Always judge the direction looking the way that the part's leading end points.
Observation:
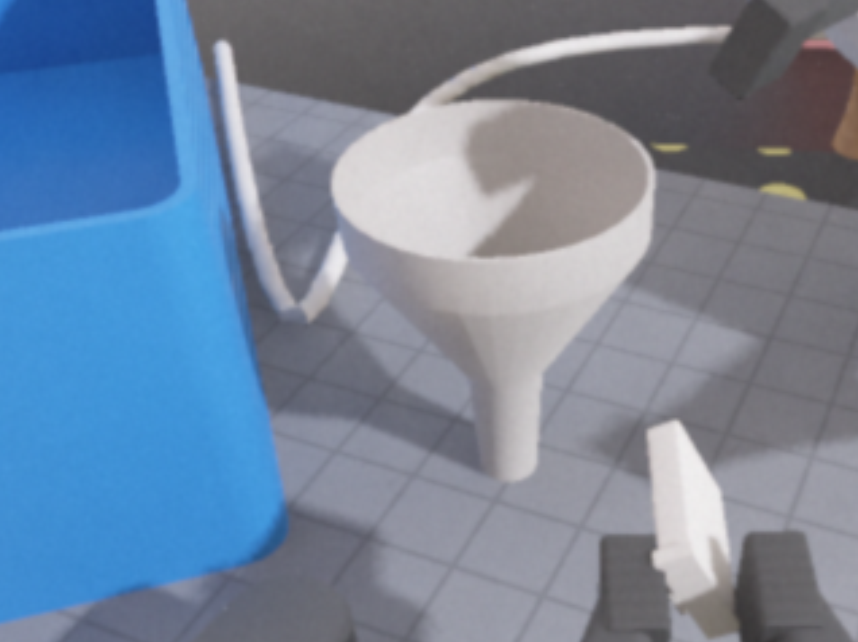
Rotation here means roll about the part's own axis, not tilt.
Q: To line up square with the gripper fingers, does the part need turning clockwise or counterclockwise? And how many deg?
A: Clockwise, 25.9°
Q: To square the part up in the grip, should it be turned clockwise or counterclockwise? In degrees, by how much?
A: Clockwise, 25.9°
